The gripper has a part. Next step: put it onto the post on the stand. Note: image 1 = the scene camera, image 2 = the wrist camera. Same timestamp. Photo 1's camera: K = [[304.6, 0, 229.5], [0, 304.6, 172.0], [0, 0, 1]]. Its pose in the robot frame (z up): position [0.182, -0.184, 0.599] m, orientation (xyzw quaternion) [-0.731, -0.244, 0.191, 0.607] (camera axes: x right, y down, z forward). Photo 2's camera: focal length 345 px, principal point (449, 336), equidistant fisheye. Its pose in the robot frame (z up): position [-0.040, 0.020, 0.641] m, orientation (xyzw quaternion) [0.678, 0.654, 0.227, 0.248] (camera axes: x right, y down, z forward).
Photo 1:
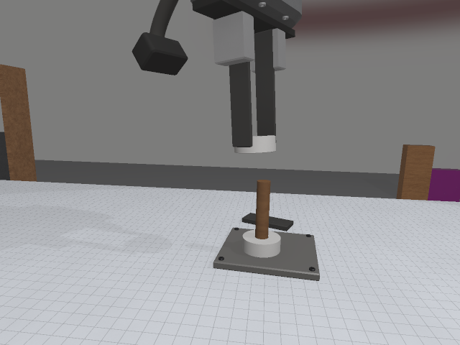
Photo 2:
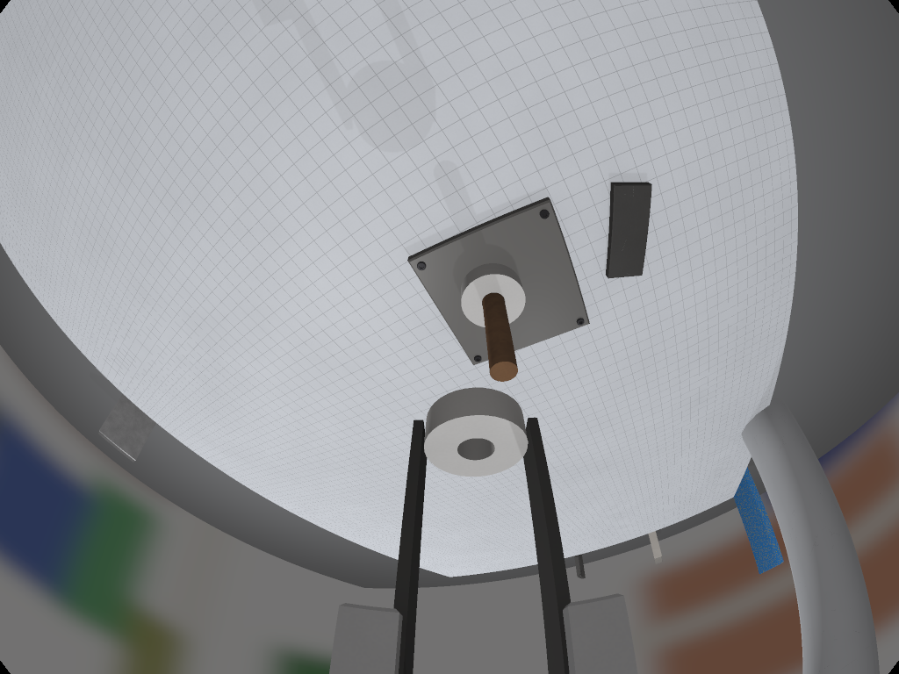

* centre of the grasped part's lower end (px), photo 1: (255, 151)
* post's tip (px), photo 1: (263, 180)
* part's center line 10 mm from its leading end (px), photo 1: (254, 139)
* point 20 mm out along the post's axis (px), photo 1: (264, 157)
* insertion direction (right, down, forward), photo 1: [-0.02, 0.98, 0.19]
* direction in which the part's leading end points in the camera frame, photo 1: [0.04, 0.99, 0.14]
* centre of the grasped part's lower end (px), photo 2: (474, 421)
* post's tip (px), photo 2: (503, 371)
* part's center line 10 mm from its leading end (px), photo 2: (475, 444)
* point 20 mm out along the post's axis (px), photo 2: (509, 411)
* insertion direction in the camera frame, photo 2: [0.02, -0.63, 0.77]
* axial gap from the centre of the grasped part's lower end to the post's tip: 26 mm
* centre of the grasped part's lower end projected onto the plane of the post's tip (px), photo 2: (472, 369)
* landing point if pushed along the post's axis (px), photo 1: (253, 183)
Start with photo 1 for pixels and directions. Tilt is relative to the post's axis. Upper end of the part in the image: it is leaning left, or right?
left
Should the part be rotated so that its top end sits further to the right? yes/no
yes
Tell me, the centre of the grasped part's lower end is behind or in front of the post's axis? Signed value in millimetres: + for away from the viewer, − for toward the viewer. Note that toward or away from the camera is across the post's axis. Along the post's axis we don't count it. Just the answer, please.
-10
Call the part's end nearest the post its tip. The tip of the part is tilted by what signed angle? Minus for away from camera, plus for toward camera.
+2°
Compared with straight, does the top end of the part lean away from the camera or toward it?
away
